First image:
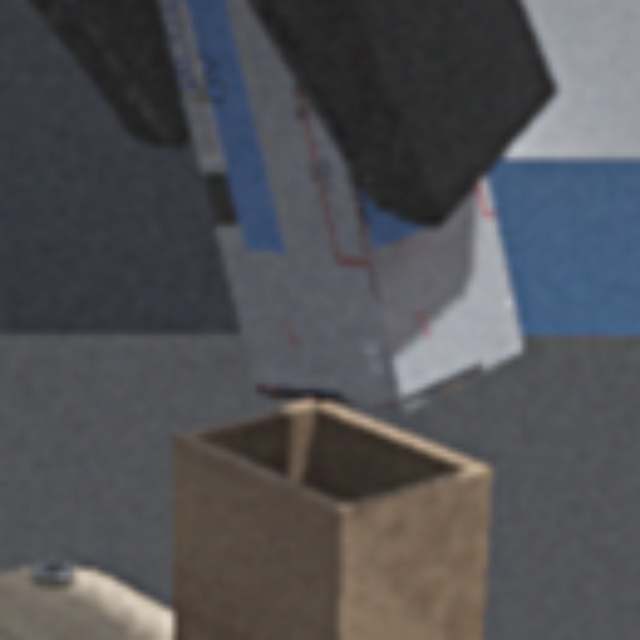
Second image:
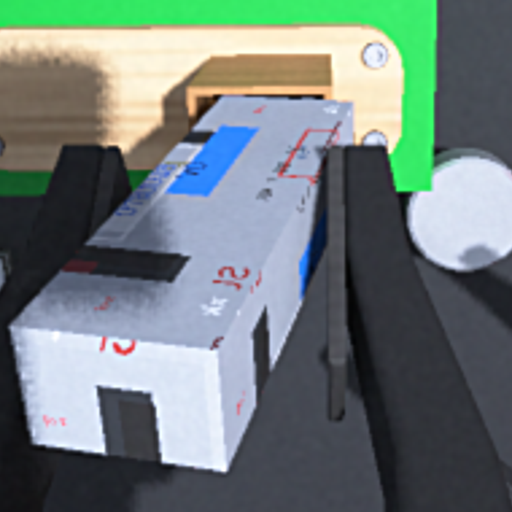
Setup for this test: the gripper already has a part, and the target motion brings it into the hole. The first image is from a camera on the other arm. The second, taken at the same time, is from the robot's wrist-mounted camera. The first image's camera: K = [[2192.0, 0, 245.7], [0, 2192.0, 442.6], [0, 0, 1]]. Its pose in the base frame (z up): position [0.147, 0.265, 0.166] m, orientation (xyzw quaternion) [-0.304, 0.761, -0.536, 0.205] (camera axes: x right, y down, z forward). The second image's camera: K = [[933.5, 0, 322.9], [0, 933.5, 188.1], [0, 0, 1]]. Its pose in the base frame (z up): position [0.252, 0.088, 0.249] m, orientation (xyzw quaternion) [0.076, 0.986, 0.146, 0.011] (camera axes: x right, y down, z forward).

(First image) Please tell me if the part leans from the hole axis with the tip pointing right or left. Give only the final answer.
right

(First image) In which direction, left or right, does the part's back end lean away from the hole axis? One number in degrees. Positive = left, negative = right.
+15

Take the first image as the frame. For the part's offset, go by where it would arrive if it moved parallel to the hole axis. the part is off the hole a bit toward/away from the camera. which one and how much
toward, 2.5 mm

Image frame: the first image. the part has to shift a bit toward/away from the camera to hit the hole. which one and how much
away, 2.5 mm

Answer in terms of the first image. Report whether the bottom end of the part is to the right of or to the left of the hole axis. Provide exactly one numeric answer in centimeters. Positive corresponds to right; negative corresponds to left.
+0.51

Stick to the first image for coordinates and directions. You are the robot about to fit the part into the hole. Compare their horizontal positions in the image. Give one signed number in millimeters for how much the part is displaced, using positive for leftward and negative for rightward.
-5.1 mm

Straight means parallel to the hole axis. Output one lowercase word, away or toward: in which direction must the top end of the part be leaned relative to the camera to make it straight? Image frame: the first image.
toward
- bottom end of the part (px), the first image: (388, 381)
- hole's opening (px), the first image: (329, 451)
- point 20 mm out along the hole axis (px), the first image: (335, 237)
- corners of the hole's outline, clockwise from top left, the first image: (192, 436), (315, 405), (471, 468), (345, 505)
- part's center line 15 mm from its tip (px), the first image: (351, 217)
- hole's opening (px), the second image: (261, 138)
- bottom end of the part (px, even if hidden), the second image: (291, 137)
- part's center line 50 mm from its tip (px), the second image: (180, 306)
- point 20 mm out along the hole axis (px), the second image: (252, 171)
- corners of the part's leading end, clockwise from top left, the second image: (233, 97), (348, 104), (349, 176), (237, 167)
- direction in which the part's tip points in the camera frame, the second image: [0.22, -0.42, 0.88]
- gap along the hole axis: 0.77 cm
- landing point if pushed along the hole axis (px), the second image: (293, 126)
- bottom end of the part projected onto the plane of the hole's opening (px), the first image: (385, 463)

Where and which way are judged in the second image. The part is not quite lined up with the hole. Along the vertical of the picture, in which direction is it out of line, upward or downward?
Upward

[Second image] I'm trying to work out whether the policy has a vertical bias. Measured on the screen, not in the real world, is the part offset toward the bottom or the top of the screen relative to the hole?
Top
